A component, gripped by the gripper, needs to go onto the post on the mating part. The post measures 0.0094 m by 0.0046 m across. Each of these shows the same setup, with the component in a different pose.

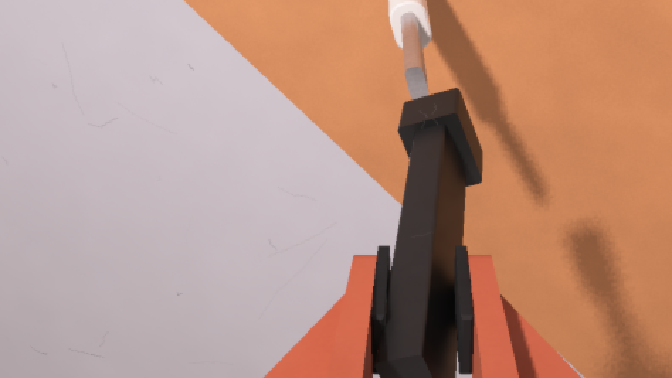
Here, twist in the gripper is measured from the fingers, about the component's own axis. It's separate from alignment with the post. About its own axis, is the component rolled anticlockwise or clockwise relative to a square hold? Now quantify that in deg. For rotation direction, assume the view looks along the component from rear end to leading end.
Anticlockwise, 19 degrees

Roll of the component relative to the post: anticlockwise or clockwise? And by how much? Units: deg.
Anticlockwise, 6 degrees

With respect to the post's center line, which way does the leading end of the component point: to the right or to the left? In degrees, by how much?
Right, 7 degrees

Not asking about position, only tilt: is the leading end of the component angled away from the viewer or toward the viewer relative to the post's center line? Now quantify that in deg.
0 degrees

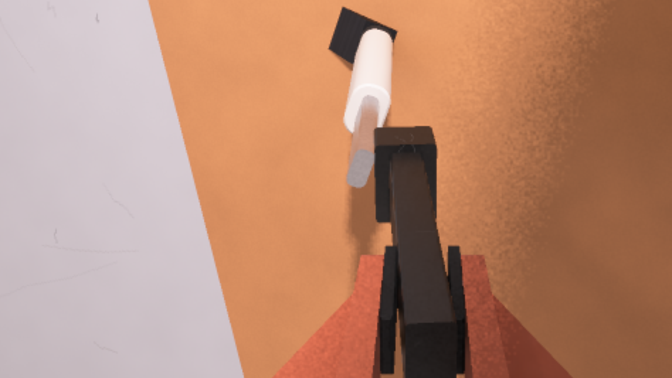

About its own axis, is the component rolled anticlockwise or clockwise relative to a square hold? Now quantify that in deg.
0 degrees

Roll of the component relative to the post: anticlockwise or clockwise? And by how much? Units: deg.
Anticlockwise, 20 degrees

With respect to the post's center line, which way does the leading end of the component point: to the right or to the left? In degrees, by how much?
Left, 3 degrees

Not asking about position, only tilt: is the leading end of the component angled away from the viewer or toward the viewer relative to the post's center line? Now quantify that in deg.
Away, 2 degrees

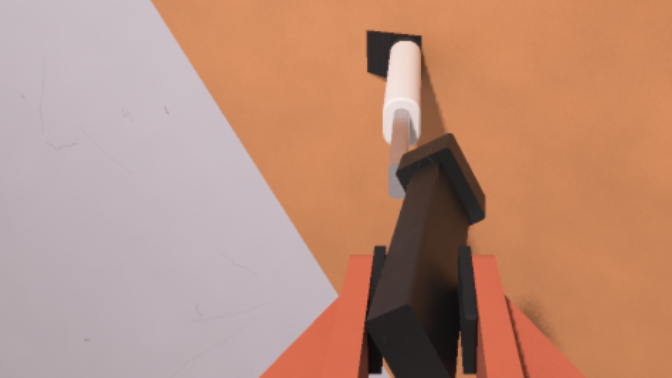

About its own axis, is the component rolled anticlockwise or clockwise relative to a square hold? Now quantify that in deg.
Anticlockwise, 27 degrees

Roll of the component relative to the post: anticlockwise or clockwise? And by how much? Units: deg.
Anticlockwise, 28 degrees

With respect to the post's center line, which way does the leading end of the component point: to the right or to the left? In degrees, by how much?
Right, 5 degrees

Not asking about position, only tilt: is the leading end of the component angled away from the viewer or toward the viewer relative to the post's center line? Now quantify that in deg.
Away, 6 degrees

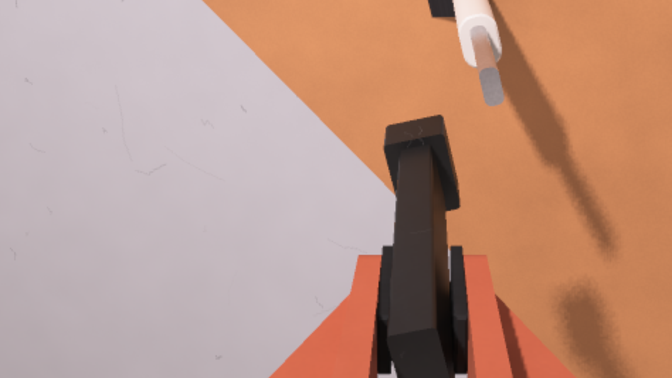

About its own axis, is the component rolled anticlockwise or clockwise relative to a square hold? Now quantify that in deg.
Anticlockwise, 13 degrees

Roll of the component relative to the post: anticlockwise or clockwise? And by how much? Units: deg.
Clockwise, 1 degree

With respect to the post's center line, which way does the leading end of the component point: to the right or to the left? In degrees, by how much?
0 degrees

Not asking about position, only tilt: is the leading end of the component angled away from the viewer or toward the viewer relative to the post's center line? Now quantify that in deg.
0 degrees

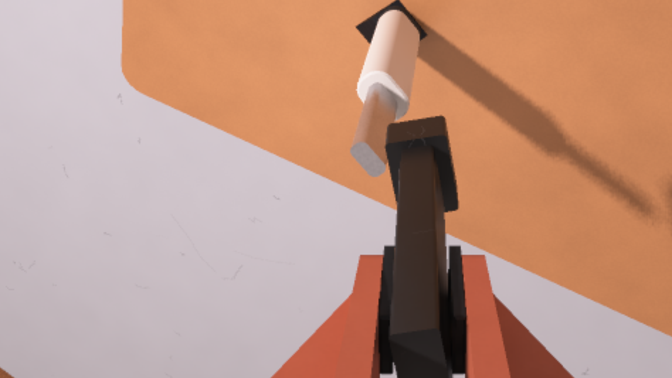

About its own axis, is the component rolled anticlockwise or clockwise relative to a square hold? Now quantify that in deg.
Anticlockwise, 10 degrees

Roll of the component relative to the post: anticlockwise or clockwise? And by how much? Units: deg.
Clockwise, 28 degrees

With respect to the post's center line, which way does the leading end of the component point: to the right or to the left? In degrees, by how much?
Left, 2 degrees

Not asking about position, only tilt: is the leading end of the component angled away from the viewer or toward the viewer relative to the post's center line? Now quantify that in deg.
Away, 3 degrees

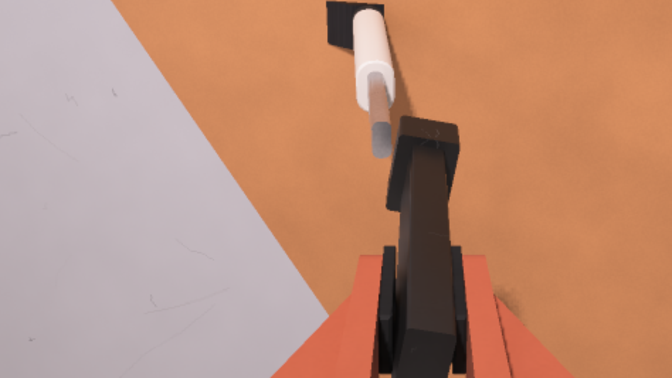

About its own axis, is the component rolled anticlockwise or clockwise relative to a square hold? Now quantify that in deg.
Clockwise, 10 degrees

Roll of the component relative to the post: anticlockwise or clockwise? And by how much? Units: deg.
Clockwise, 10 degrees

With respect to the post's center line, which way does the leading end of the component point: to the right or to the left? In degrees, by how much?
Right, 5 degrees

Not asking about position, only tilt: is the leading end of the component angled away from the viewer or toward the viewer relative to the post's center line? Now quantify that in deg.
Away, 1 degree

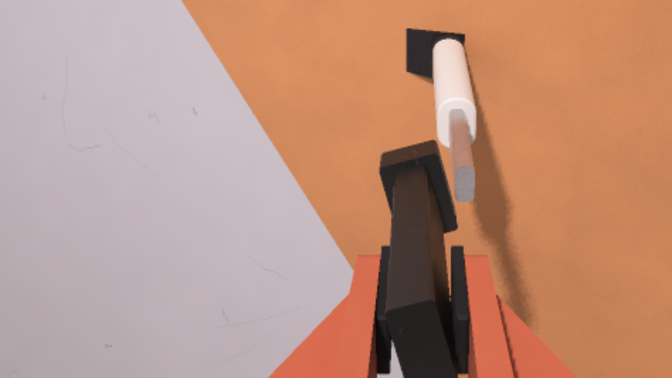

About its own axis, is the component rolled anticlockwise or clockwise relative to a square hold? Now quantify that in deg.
Anticlockwise, 15 degrees

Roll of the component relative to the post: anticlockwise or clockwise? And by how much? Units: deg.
Anticlockwise, 15 degrees

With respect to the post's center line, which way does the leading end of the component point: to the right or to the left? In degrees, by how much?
Left, 1 degree

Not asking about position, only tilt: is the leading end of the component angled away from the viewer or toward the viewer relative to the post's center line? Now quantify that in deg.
Away, 8 degrees

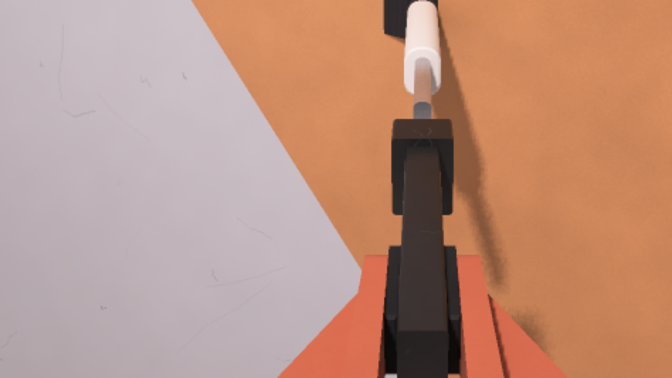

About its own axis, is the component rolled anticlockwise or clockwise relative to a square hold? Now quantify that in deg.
0 degrees

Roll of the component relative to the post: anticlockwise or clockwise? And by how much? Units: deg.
0 degrees

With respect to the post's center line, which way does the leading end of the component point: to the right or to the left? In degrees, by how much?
0 degrees

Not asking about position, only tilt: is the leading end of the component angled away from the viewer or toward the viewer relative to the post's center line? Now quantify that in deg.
0 degrees
